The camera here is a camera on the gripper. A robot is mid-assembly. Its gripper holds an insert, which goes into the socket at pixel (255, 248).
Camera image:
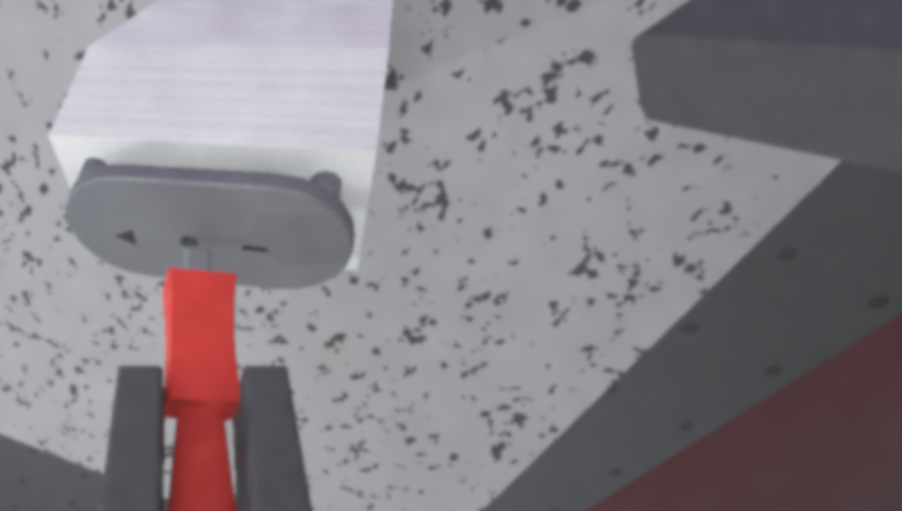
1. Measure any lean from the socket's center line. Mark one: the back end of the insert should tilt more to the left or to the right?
left

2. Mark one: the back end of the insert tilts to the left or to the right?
right

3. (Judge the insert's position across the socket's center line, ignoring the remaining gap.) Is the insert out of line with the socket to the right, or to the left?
left

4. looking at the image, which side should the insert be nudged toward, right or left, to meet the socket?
right

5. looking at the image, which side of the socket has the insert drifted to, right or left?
left

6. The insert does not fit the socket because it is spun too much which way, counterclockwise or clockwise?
clockwise

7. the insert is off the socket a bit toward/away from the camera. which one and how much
away, 2 mm

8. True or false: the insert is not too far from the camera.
False
